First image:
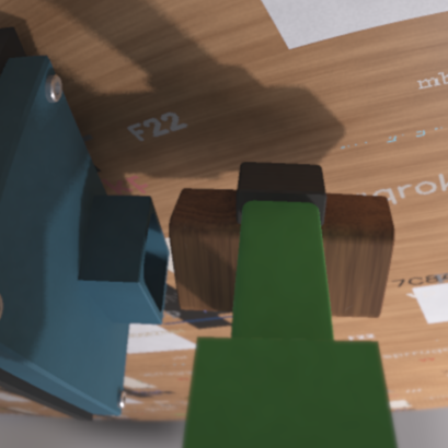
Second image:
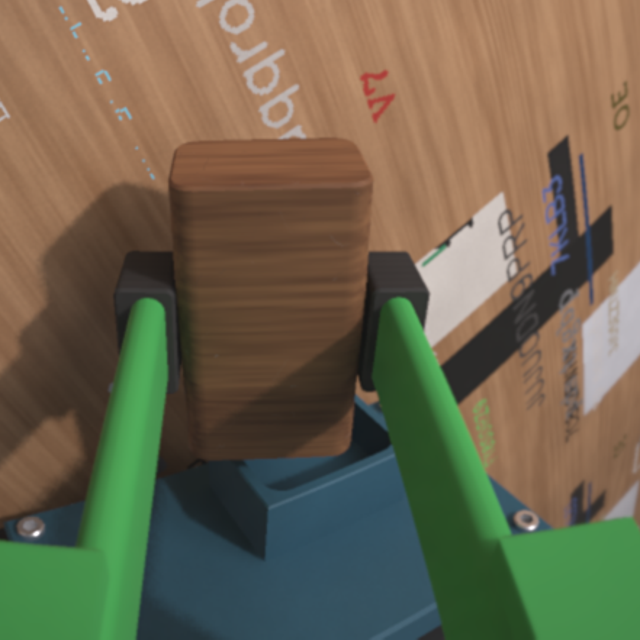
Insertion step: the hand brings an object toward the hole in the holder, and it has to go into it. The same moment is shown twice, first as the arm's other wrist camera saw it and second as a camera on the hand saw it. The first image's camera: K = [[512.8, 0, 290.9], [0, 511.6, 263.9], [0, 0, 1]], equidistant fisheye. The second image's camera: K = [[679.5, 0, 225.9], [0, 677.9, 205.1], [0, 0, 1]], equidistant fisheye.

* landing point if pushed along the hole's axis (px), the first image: (150, 248)
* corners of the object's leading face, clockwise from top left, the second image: (195, 393), (336, 388), (349, 454), (191, 460)
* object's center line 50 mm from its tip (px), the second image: (269, 196)
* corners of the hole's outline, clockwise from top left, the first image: (151, 206), (168, 254), (161, 316), (141, 277)
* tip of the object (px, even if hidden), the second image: (268, 423)
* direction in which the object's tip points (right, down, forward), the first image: [-1.00, -0.04, 0.01]
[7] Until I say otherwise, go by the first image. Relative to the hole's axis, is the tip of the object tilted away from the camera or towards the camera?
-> away
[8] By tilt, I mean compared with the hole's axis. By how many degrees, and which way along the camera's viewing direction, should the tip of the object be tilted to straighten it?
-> 4° toward the camera
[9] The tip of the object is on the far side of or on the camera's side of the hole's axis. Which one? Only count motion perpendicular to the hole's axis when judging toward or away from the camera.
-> camera's side
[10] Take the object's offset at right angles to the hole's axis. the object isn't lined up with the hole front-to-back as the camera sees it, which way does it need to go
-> back, away from the camera
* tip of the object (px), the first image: (181, 249)
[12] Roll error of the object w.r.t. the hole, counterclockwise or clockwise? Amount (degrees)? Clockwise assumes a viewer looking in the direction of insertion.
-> clockwise, 27°
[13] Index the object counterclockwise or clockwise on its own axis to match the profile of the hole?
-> counterclockwise
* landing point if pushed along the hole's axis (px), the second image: (266, 455)
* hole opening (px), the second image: (311, 439)
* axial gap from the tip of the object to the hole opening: 8.9 mm
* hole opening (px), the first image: (156, 265)
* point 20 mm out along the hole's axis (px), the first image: (222, 267)
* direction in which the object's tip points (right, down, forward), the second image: [0.03, 0.90, 0.42]
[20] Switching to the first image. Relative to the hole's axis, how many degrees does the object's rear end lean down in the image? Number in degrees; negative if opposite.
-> +1
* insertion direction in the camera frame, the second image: [0.00, 0.93, 0.37]
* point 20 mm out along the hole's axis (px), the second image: (318, 364)
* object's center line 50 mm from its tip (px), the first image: (360, 256)
